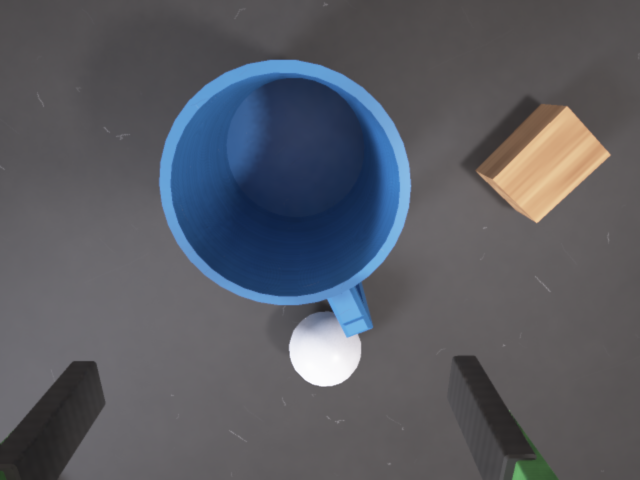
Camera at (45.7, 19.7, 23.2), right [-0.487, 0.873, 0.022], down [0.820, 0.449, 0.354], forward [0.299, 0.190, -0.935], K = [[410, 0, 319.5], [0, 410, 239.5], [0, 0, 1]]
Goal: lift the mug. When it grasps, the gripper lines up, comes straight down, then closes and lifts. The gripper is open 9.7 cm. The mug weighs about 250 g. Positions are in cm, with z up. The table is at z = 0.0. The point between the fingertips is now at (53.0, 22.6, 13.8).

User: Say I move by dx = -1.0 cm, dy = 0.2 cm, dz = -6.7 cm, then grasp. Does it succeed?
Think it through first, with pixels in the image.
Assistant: Open fingertips: (189, 261) and (416, 258)
Their height above the table: 7.0 cm
Way in: clear.
The fingers overlap it by 2.9 cm from their tips.
Width at the pads: 5.0 cm
Once gripped, the pads press on it head-on.
Weight: about 250 g
Center of mass: (298, 176), 3.1 cm horizontally from the middle of where it's gripped
The pads can hold that.
Answer: Yes.
